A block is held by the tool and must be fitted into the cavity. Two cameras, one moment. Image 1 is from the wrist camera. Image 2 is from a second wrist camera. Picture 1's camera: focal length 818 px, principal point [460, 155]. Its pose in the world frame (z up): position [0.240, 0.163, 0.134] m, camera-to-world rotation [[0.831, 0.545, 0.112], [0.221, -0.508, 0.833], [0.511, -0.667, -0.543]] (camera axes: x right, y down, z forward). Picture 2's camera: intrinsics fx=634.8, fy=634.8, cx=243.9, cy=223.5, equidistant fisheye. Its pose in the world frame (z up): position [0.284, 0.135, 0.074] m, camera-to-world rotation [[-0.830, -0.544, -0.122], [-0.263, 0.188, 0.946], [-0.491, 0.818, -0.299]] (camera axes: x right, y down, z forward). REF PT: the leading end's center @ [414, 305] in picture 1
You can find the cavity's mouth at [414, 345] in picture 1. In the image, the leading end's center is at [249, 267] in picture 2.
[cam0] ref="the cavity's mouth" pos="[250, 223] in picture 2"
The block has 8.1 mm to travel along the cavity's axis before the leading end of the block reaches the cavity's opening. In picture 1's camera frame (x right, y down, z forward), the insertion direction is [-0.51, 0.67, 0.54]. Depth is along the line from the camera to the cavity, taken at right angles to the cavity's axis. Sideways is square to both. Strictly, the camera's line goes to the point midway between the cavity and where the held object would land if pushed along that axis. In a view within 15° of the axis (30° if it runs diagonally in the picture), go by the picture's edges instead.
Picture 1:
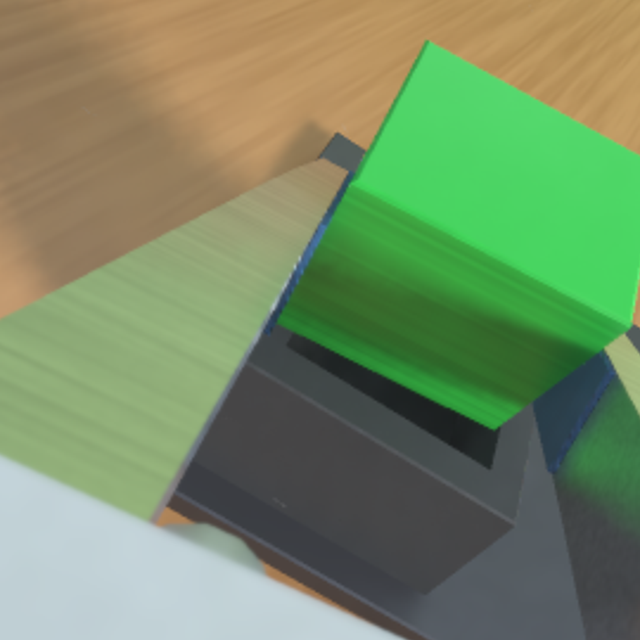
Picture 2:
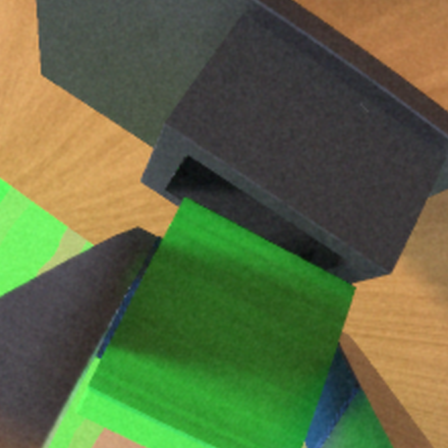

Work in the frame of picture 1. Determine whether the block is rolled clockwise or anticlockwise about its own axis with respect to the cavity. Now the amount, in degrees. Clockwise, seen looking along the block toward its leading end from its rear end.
Anticlockwise, 3.2°
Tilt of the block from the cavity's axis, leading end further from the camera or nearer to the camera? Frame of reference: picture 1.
Further
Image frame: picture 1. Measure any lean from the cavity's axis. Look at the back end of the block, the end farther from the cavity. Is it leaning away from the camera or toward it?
Toward it
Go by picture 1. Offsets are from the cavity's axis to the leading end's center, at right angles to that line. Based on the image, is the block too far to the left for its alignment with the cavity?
Yes
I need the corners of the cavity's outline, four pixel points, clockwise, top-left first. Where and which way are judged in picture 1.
[347, 237], [519, 345], [490, 470], [285, 346]
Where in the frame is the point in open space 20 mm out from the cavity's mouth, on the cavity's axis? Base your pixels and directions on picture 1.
[476, 276]
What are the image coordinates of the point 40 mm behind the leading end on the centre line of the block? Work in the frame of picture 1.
[522, 172]
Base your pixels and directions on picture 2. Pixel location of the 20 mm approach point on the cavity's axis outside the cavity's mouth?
[201, 305]
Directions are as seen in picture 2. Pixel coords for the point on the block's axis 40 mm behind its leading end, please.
[172, 446]
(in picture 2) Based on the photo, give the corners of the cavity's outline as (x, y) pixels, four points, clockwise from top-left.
[186, 153], [350, 262], [300, 278], [164, 189]
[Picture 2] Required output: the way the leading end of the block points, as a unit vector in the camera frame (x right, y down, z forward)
[0.35, -0.78, 0.52]
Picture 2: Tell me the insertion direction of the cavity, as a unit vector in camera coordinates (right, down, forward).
[0.49, -0.82, 0.30]
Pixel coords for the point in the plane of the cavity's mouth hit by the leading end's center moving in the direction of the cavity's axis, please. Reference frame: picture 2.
[268, 234]
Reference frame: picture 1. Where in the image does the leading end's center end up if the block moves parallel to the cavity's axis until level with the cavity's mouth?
[391, 332]
